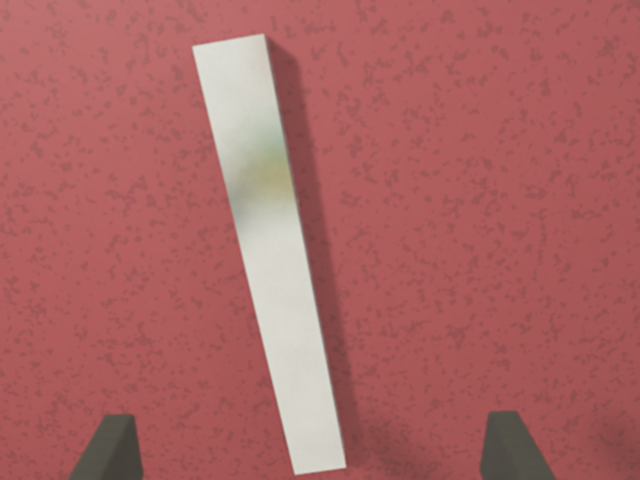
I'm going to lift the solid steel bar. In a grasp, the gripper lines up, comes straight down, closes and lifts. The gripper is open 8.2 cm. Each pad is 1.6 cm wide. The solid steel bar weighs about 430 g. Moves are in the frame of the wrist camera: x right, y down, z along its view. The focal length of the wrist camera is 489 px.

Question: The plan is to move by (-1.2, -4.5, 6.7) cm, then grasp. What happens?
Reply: It's held firmly, and lifts cleanly.

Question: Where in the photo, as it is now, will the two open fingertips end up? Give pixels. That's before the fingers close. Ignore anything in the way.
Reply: (173, 250) and (390, 249)

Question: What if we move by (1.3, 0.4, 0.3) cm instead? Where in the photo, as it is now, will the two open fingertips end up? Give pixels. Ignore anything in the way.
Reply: (197, 455) and (530, 451)

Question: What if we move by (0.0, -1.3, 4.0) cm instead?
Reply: (184, 353) and (440, 351)

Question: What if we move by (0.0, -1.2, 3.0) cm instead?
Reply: (177, 363) and (449, 361)
